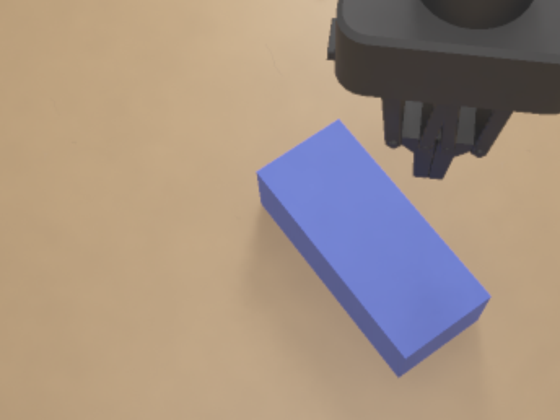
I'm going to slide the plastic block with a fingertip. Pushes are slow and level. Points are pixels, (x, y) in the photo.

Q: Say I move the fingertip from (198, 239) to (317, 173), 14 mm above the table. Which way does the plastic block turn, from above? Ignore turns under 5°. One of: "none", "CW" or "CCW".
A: CW

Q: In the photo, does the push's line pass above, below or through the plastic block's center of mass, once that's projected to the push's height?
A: Above it

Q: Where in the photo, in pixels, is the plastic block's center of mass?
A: (368, 246)
